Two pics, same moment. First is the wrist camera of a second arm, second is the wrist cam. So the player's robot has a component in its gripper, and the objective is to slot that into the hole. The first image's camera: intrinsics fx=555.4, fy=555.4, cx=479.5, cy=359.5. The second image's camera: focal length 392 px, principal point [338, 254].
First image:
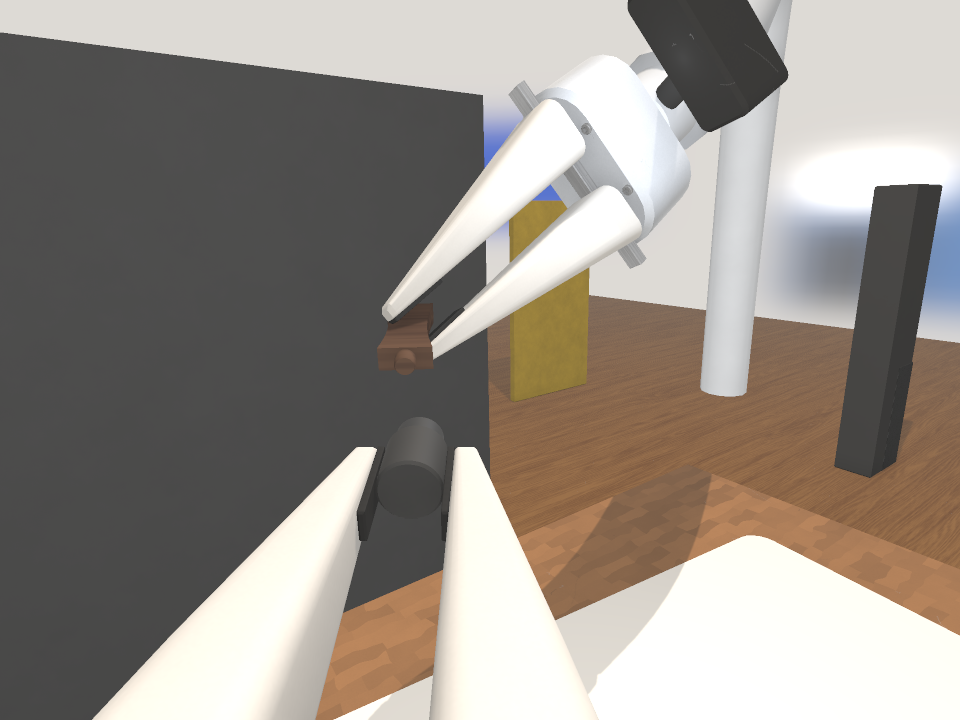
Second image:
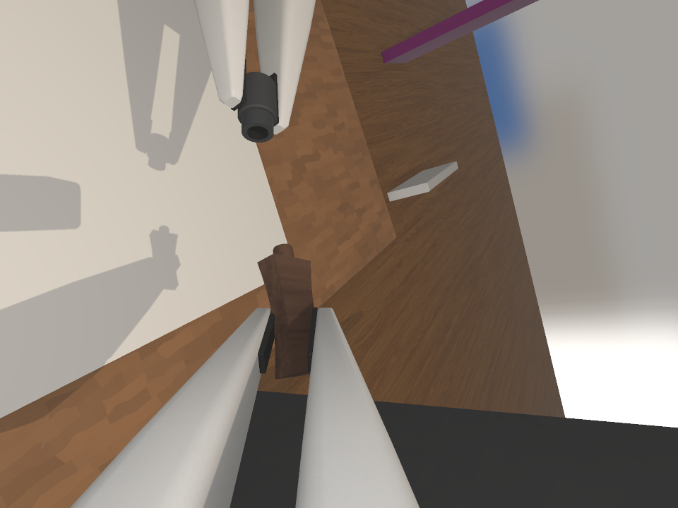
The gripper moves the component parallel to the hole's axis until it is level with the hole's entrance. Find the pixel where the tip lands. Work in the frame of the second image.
[278, 142]
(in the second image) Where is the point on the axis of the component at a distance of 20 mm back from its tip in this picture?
[291, 298]
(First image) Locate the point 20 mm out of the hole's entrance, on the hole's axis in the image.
[427, 404]
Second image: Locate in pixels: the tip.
[282, 247]
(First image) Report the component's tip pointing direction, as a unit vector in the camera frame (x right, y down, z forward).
[0.07, 0.46, -0.88]
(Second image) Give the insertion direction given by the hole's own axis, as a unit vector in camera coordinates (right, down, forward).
[-0.09, -0.94, 0.34]
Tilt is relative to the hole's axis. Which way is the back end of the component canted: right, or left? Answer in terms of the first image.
It's canted left.
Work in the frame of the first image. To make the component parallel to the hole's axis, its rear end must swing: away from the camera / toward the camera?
away
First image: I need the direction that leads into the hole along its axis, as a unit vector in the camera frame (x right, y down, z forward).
[0.00, 0.37, -0.93]
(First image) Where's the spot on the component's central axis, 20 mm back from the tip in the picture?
[407, 341]
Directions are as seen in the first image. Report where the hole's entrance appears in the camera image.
[420, 438]
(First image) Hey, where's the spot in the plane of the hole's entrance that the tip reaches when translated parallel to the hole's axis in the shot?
[382, 434]
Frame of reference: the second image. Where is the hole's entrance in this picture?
[257, 133]
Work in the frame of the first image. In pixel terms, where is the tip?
[404, 366]
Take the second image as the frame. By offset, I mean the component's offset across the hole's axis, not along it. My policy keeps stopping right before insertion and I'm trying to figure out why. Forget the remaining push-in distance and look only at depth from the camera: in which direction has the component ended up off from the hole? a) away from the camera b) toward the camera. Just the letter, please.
a
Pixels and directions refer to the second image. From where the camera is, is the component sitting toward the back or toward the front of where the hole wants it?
back
